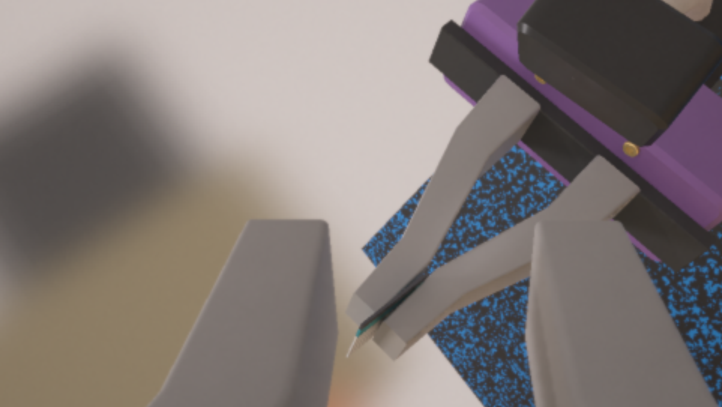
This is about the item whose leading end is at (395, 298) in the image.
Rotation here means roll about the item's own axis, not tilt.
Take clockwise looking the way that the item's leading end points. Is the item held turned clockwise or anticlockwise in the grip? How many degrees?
anticlockwise, 6°

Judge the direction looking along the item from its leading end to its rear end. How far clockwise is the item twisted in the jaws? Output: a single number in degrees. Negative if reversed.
+6

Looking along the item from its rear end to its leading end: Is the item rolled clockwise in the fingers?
no

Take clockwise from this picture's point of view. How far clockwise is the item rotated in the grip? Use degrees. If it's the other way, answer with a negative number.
+6
